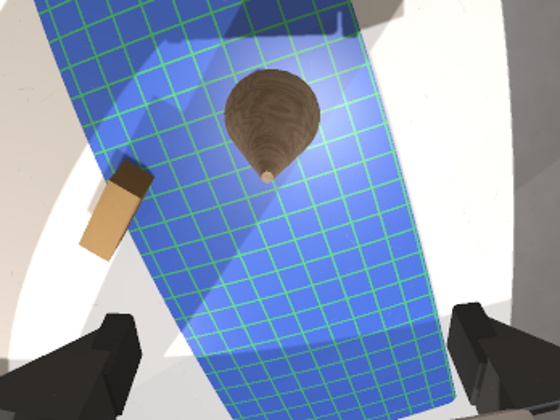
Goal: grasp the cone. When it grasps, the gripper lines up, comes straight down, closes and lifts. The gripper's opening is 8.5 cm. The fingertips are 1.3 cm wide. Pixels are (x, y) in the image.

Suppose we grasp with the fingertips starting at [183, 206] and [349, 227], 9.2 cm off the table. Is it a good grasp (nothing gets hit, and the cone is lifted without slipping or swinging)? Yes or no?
No
